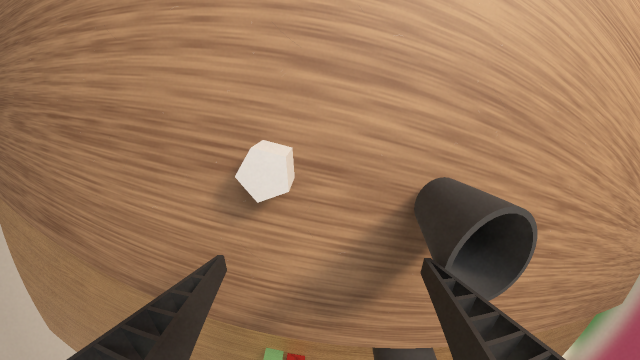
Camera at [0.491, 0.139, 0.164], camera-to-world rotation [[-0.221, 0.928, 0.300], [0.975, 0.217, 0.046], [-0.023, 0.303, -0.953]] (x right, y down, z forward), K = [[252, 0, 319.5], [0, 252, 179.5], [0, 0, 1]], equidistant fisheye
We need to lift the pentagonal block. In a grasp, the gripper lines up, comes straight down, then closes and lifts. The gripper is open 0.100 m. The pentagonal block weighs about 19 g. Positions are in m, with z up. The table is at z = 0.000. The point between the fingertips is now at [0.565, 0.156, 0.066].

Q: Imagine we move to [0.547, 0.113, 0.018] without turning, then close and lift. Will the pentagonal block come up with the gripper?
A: Yes

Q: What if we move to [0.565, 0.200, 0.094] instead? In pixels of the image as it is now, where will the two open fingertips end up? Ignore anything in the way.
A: [307, 325] and [508, 303]

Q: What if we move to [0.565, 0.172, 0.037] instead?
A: [267, 241] and [429, 241]
